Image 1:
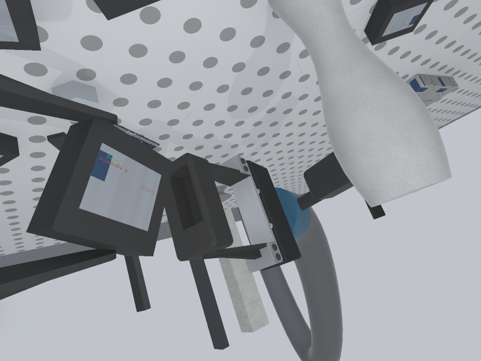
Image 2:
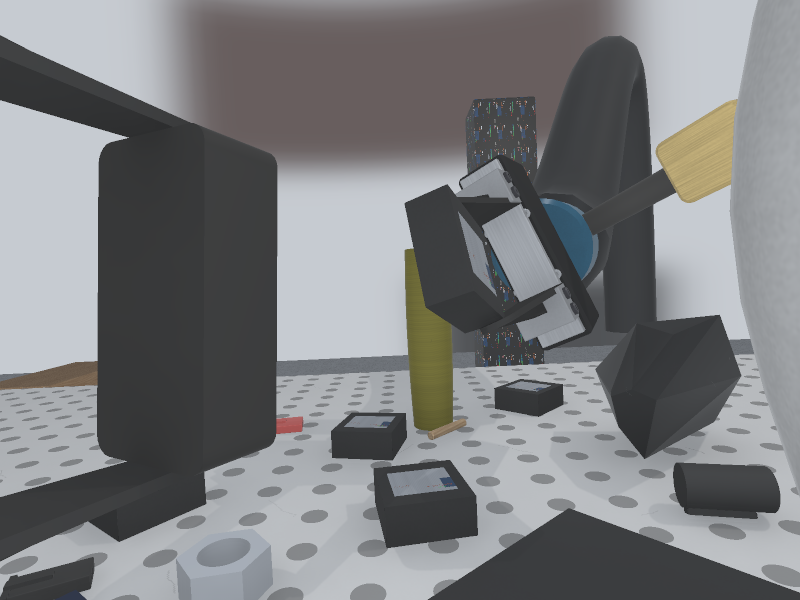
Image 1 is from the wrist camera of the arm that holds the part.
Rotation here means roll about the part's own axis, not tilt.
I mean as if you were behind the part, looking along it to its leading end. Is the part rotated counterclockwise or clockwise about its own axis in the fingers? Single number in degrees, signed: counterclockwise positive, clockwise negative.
8
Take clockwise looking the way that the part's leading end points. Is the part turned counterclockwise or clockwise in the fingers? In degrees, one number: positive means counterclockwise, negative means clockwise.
8
